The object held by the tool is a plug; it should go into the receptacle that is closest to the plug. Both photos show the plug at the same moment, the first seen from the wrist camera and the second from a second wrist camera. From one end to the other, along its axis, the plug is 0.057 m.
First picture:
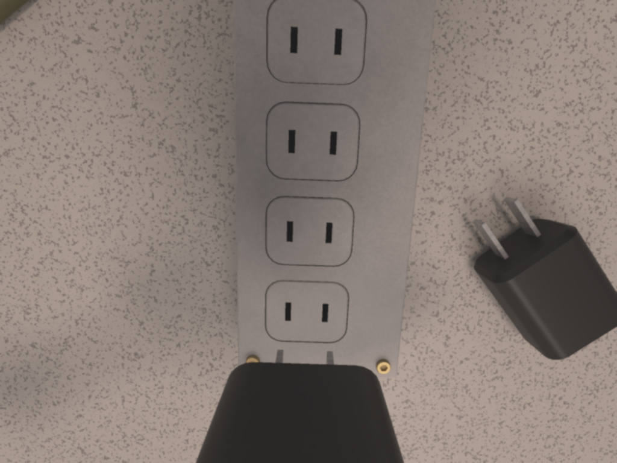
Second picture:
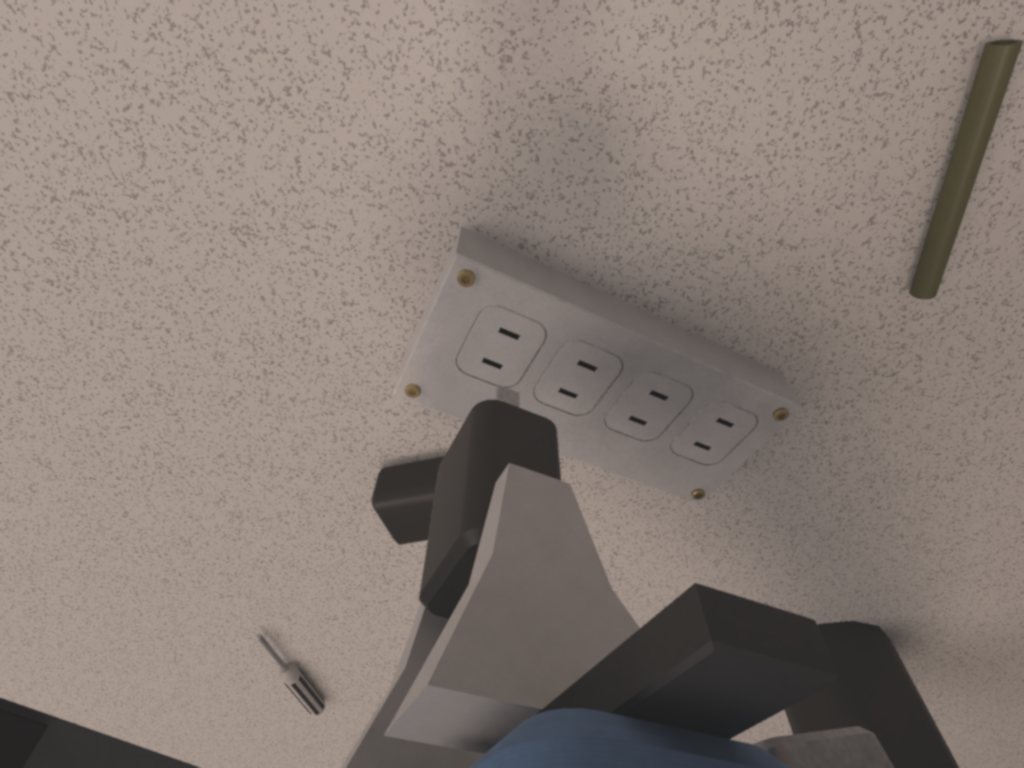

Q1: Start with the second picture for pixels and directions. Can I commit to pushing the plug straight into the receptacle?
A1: Yes. It's lined up and straight, so slide it straight in.
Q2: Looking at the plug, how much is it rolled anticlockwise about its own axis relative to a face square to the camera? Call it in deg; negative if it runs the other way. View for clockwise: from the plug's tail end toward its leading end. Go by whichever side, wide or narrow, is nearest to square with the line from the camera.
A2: -23
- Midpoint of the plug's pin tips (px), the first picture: (304, 360)
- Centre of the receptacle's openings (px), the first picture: (306, 312)
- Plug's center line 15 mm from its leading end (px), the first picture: (303, 401)
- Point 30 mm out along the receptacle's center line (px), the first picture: (304, 364)
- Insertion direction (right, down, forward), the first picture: [0.00, -0.22, 0.97]
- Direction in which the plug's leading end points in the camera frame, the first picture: [0.00, -0.22, 0.97]
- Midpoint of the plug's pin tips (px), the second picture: (498, 405)
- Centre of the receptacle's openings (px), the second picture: (500, 349)
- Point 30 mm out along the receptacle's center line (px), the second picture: (497, 410)
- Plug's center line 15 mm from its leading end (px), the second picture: (496, 443)
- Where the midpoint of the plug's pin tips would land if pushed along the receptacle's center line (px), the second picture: (500, 348)
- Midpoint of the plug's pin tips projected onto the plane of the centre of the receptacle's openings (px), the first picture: (306, 312)
